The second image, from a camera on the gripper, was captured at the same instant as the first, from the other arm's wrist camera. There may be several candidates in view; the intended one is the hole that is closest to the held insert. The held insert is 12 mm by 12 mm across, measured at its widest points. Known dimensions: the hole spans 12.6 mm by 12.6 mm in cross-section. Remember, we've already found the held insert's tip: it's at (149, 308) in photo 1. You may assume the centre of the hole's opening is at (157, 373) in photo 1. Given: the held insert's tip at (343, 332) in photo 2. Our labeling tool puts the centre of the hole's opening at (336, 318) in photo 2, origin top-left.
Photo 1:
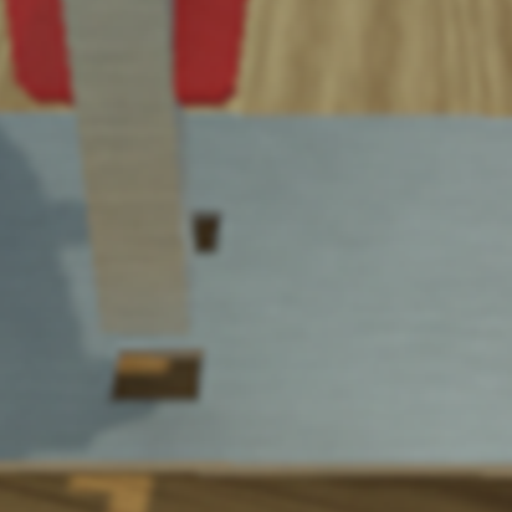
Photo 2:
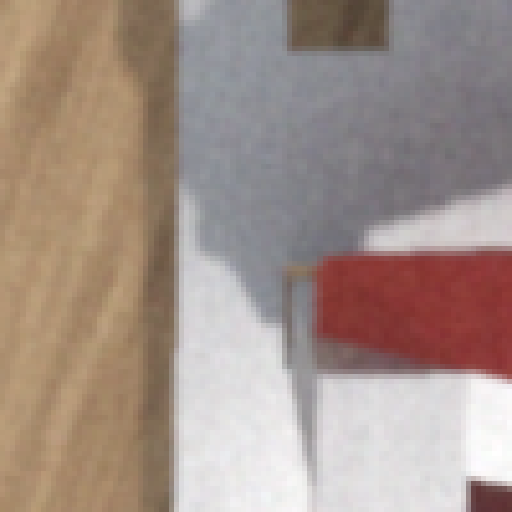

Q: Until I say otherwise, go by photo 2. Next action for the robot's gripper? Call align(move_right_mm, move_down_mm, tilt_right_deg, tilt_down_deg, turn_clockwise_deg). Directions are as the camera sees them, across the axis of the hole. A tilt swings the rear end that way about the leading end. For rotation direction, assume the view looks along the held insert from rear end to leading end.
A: align(0.0, 0.2, 0, 0, 0)
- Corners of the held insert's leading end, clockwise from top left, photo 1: (112, 283), (196, 284), (189, 334), (101, 333)
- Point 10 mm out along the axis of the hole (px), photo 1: (152, 317)
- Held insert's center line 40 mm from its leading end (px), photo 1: (126, 40)
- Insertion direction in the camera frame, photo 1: [-0.01, 0.78, 0.63]
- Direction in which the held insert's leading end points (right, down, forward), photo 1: [-0.01, 0.78, 0.63]
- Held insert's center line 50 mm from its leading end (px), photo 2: (387, 437)
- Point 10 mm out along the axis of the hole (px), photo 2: (343, 332)
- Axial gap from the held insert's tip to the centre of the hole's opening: 11.4 mm
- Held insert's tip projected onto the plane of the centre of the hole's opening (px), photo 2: (336, 316)
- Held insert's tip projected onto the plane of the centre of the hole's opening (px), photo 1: (155, 373)
